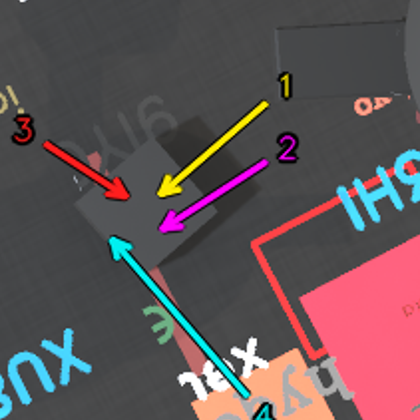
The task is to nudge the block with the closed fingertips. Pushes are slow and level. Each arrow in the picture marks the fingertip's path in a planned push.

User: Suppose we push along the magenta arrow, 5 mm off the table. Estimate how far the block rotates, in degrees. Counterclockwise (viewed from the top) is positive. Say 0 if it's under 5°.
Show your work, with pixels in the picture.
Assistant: The push goes from (264, 162) to (163, 228).
In the picture, it goes mostly left.
The center of mass is at (144, 208).
The push's line passes below the center of mass.
Pushing left, below the center of mass, turns it clockwise.
Answer: -43
